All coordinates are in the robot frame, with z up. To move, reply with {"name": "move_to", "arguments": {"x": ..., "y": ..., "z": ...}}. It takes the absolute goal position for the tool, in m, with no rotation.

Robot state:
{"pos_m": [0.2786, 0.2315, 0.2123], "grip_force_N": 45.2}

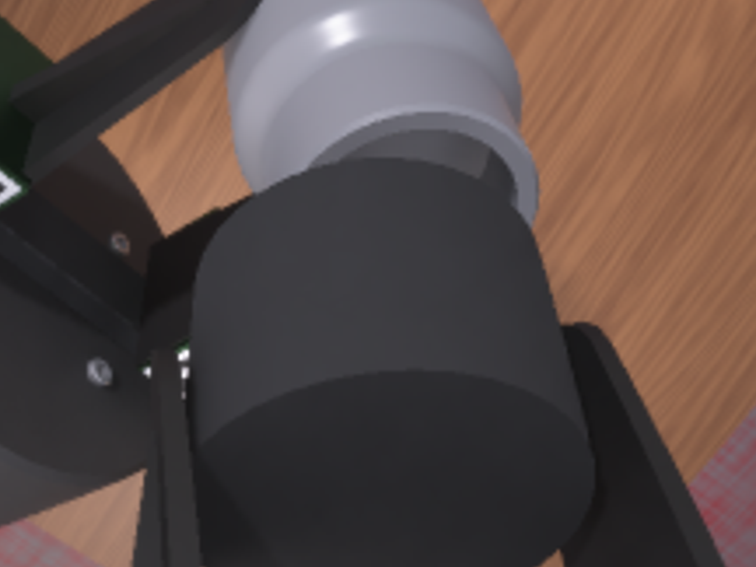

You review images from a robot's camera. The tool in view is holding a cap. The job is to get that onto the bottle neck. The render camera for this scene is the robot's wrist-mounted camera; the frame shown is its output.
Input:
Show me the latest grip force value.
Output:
45.2 N

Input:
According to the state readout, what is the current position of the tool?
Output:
[0.2786, 0.2315, 0.2123]

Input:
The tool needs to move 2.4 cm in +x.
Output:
{"name": "move_to", "arguments": {"x": 0.3026, "y": 0.2315, "z": 0.2123}}
